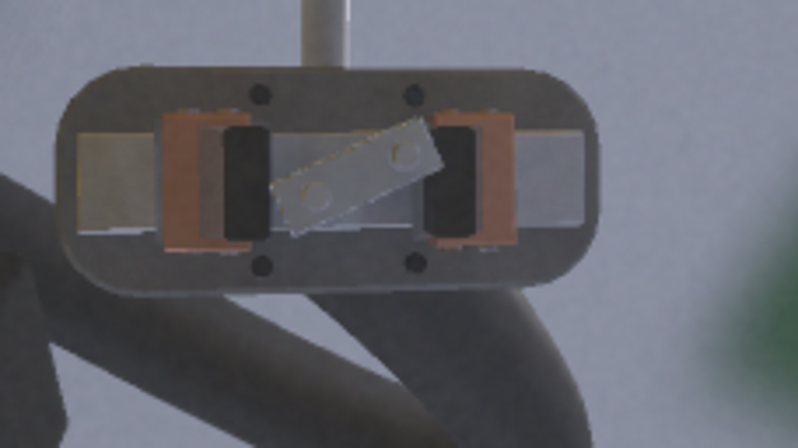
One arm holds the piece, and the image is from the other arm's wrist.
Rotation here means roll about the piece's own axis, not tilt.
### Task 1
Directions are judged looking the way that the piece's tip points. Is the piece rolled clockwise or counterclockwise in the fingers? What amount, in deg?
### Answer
24° clockwise
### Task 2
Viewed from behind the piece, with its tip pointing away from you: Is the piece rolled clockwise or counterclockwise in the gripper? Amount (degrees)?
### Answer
24° clockwise
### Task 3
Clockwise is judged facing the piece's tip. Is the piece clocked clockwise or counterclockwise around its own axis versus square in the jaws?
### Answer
counterclockwise
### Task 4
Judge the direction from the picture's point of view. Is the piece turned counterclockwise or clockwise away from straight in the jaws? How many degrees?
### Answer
24° counterclockwise
